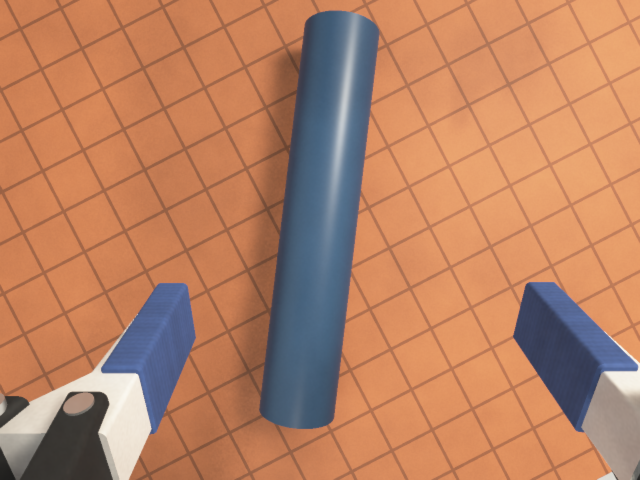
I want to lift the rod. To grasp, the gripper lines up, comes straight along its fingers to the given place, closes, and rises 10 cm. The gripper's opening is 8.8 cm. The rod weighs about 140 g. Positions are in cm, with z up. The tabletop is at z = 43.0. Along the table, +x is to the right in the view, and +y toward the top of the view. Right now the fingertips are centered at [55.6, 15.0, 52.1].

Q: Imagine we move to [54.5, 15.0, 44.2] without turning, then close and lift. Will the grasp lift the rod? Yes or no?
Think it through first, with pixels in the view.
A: Open fingertips: [220, 281] and [411, 281]
Their height above the table: 1.2 cm
Way in: clear.
The fingers overlap it by 2.7 cm from their tips.
Width at the pads: 3.5 cm
Once gripped, the pads press on it about 5° from head-on.
Weight: about 140 g
Center of mass: [319, 221]
The pads can hold that.
Answer: Yes

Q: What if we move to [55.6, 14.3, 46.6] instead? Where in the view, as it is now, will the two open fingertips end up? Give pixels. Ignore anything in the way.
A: [234, 306] and [452, 306]
